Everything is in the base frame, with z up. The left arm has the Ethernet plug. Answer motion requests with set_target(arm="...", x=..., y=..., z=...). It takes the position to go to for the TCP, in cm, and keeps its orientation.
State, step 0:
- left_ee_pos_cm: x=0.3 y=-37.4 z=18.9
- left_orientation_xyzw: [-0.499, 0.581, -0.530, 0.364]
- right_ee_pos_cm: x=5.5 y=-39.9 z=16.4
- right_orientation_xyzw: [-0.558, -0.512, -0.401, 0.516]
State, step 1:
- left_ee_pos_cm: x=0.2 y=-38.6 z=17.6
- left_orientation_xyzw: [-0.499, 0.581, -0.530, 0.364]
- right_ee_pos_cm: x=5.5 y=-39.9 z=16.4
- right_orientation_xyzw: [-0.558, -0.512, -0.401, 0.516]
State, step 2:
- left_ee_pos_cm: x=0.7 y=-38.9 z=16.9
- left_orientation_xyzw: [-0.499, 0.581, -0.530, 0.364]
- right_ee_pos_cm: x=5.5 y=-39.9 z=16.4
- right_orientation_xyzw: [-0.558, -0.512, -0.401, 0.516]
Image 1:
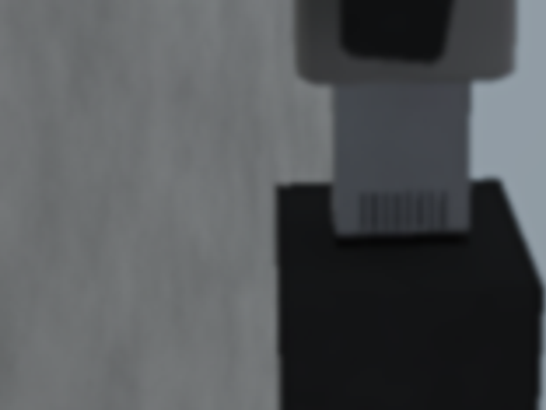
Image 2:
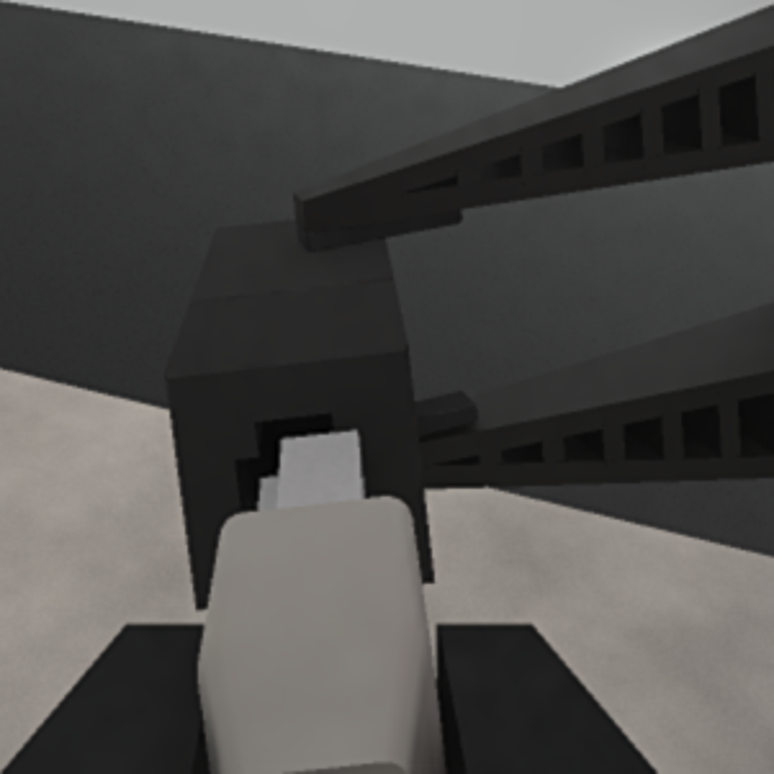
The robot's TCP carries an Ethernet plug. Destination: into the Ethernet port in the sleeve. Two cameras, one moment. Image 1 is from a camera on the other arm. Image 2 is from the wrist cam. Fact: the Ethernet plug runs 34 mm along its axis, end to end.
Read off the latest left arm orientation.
[-0.499, 0.581, -0.530, 0.364]
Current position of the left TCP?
x=0.7 y=-38.9 z=16.9
